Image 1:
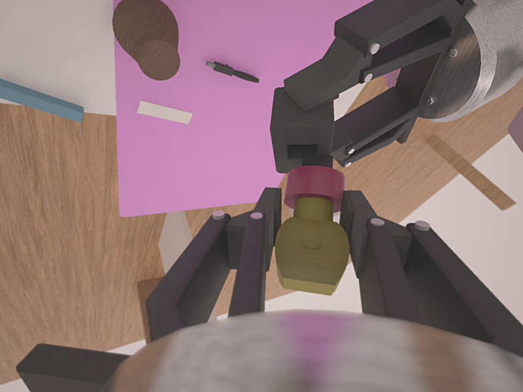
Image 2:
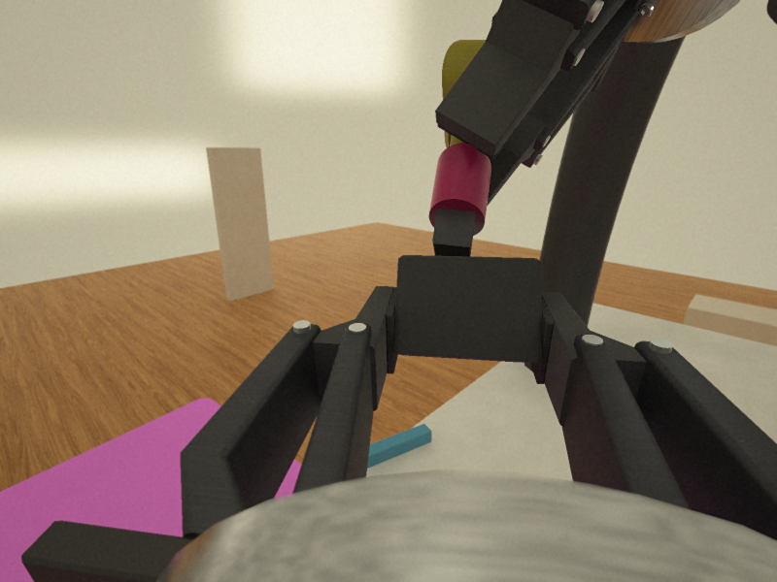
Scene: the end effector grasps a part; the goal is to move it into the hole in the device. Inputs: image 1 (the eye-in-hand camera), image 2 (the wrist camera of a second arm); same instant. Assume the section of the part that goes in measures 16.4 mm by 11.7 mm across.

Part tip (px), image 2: [451, 253]
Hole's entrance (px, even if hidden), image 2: [466, 268]
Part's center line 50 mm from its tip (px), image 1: [311, 239]

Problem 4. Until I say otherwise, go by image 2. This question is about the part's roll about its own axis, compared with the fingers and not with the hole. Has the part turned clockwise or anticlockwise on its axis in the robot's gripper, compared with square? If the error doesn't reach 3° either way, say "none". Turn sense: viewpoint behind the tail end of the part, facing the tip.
none
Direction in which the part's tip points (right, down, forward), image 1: [0.18, -0.80, 0.57]

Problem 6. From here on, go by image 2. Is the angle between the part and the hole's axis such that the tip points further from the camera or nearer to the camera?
Nearer

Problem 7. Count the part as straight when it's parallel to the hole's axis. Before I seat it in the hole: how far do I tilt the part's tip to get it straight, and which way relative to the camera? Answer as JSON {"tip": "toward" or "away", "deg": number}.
{"tip": "away", "deg": 4}
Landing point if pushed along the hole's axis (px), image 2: [451, 261]
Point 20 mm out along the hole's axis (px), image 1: [301, 181]
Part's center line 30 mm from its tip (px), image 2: [463, 169]
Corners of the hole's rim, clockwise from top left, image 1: [286, 145], [317, 145], [316, 158], [288, 158]
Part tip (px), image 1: [317, 161]
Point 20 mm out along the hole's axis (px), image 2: [468, 212]
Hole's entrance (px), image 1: [302, 152]
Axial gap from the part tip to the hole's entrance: 3 mm

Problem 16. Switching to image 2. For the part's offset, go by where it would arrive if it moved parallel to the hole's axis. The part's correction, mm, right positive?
5 mm
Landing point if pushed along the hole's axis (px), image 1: [317, 158]

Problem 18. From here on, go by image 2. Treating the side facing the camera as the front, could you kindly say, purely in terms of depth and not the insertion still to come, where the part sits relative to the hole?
In front of it

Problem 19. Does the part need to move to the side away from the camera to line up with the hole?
Yes

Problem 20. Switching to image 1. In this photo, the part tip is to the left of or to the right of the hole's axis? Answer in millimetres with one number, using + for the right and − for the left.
+8

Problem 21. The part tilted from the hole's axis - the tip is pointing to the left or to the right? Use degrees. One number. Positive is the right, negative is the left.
+3

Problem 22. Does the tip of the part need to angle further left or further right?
Further left
